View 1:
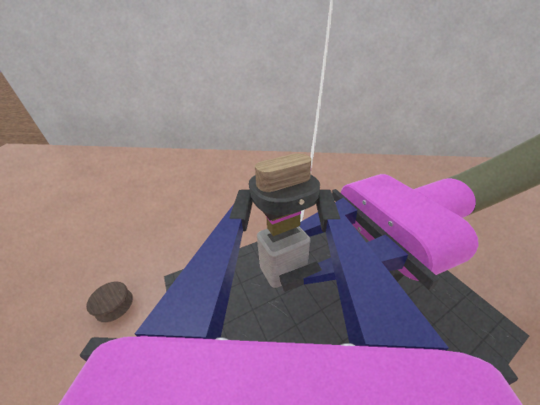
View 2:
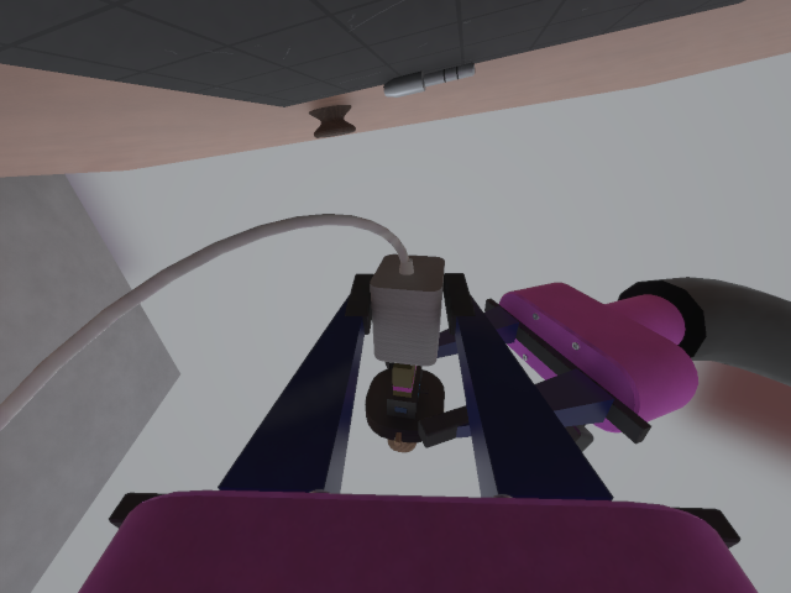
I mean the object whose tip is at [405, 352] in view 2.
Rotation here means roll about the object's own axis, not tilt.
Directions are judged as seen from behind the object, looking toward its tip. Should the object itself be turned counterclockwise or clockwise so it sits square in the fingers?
clockwise
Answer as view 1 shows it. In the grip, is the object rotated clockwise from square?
no
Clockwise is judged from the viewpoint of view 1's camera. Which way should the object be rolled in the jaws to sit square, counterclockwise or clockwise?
clockwise
